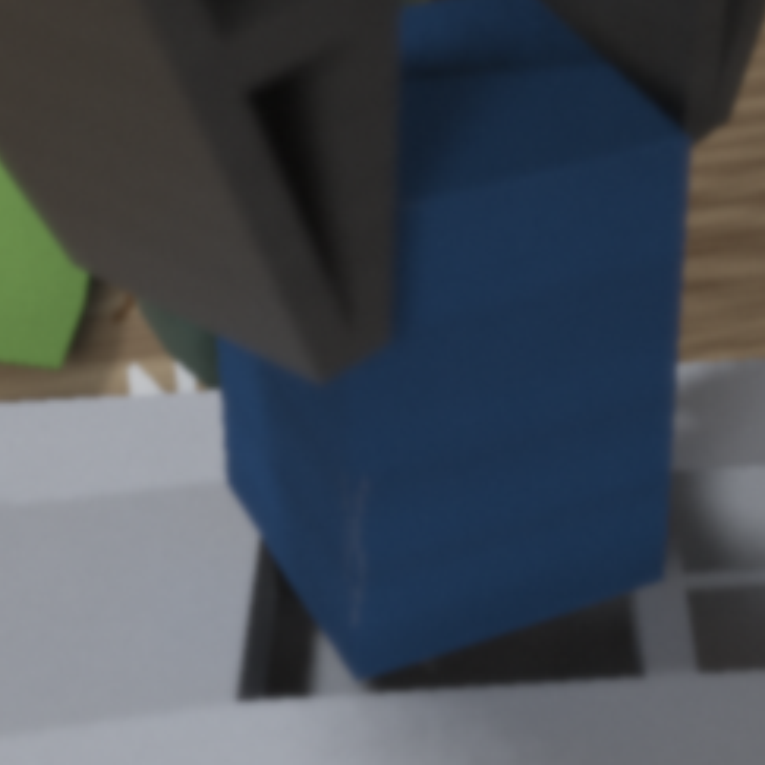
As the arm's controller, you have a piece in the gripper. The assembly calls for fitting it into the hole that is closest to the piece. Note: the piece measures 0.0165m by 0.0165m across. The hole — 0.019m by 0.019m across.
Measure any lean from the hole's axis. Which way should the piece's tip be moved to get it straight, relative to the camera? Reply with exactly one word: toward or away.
toward
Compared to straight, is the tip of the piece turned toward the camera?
No
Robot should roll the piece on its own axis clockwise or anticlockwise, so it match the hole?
clockwise
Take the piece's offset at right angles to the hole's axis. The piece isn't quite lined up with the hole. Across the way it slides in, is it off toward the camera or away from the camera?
away
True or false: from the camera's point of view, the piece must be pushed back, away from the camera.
False
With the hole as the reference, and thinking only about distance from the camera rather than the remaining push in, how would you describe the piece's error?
Further from the camera than the target
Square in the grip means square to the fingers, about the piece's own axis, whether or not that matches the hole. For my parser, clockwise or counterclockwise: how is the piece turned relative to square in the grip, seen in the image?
clockwise
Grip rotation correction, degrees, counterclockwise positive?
+24°
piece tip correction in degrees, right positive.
3
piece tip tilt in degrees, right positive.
-3
